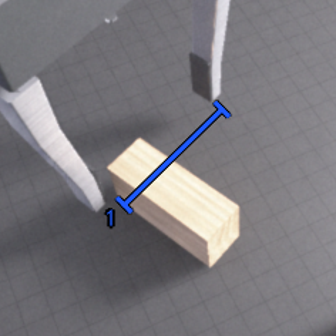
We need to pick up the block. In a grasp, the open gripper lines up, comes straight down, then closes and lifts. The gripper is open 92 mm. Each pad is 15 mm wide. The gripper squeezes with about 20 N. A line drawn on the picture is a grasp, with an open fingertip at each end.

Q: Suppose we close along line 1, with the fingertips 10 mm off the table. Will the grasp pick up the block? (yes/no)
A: yes
